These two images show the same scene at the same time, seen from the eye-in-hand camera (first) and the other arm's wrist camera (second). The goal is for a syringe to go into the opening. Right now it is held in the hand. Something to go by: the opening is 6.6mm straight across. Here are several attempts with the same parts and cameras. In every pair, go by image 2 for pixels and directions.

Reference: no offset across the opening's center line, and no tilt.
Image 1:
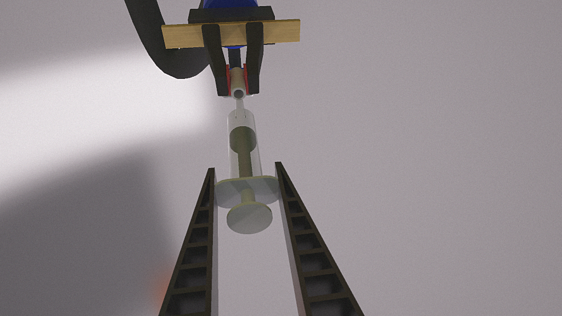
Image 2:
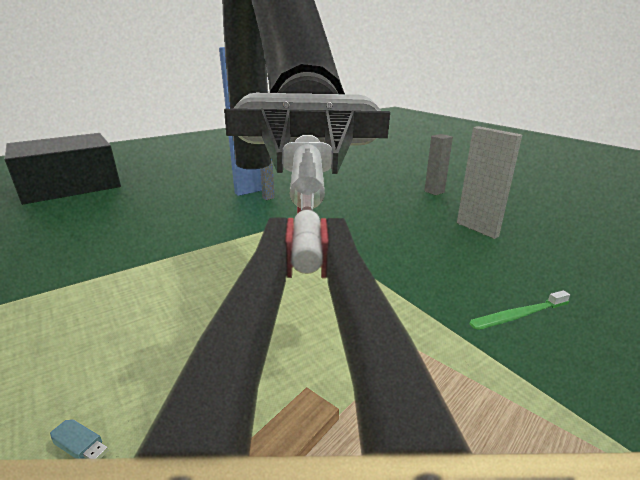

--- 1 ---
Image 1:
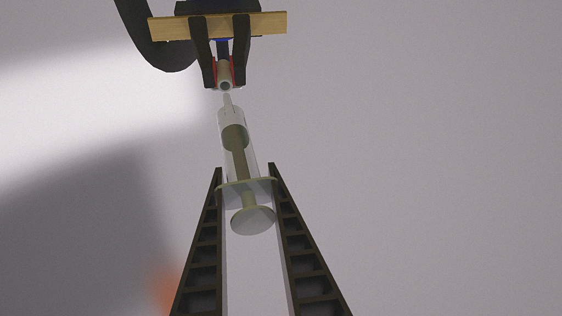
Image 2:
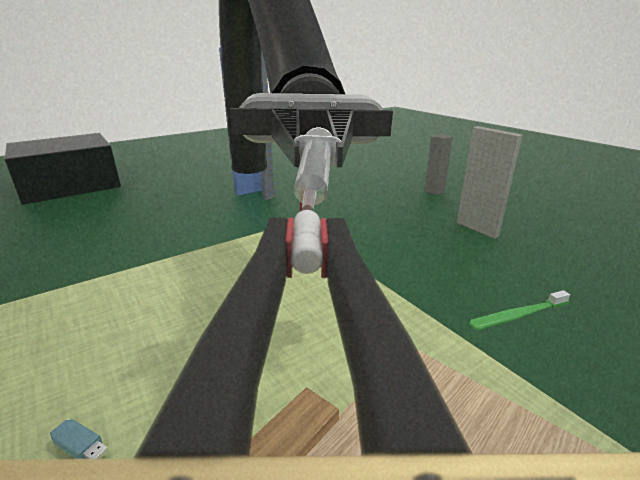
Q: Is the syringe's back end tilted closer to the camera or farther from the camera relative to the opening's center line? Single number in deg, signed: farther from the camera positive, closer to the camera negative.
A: -3
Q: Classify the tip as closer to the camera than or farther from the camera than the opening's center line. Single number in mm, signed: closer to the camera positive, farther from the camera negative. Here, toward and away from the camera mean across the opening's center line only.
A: -2.0

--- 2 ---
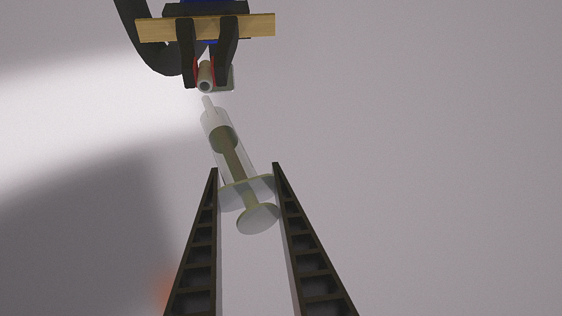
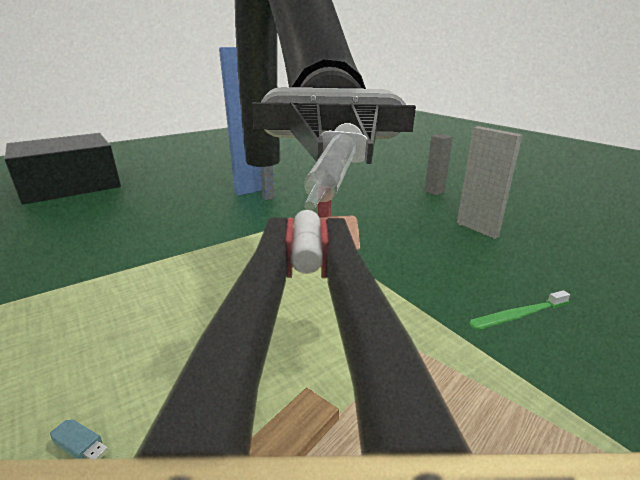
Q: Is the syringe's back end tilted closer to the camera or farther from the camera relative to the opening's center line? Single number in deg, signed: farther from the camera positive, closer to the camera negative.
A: -5
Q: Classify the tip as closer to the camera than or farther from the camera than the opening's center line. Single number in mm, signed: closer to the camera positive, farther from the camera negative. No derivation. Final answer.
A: -1.1

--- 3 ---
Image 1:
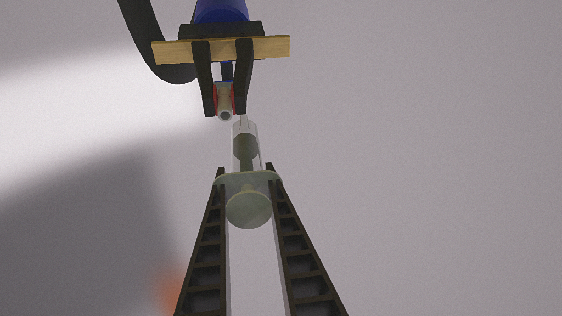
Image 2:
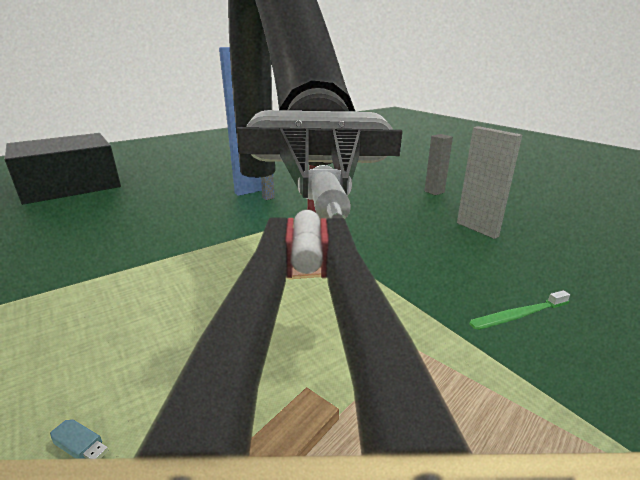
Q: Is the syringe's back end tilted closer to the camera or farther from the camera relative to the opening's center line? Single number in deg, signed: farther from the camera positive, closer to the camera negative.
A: 10
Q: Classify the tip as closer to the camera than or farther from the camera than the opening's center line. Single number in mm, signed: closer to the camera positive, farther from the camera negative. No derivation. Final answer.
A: -1.9

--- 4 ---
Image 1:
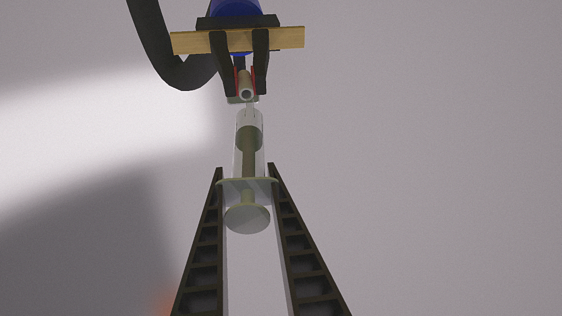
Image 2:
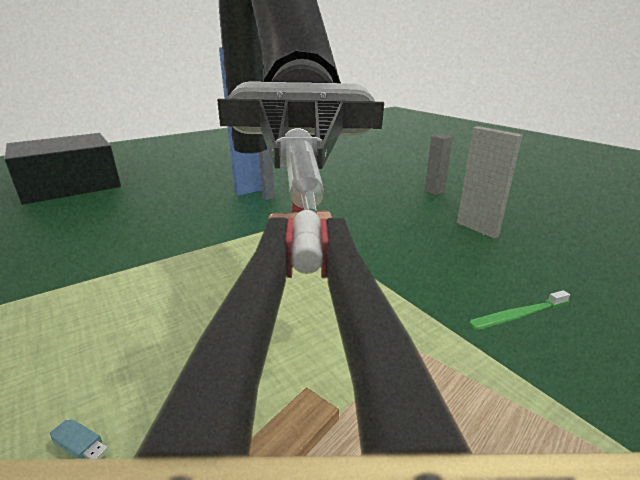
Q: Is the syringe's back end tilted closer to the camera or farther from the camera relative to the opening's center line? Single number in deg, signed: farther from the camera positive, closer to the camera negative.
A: -3
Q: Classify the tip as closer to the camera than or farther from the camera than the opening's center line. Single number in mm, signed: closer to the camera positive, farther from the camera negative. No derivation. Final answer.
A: -2.2
